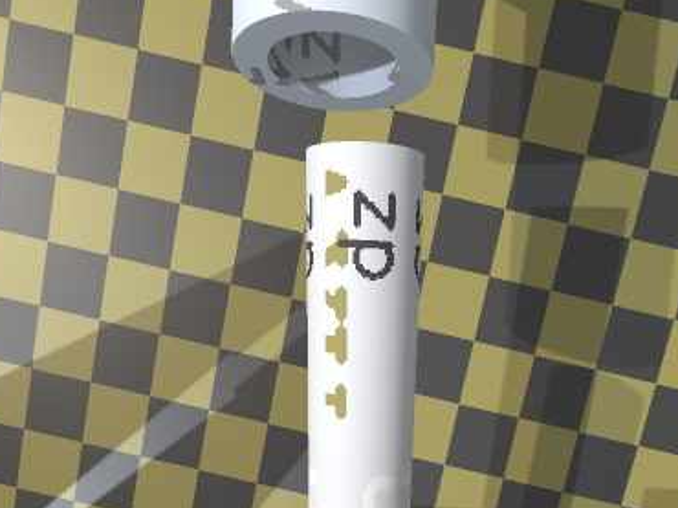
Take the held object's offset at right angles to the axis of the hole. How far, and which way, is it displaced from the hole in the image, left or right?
3 mm right
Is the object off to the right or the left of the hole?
It's off to the right.
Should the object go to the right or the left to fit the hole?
It should go to the left.
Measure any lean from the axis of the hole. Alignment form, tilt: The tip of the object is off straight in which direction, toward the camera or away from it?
The tip is off straight by 9.5° toward the camera.
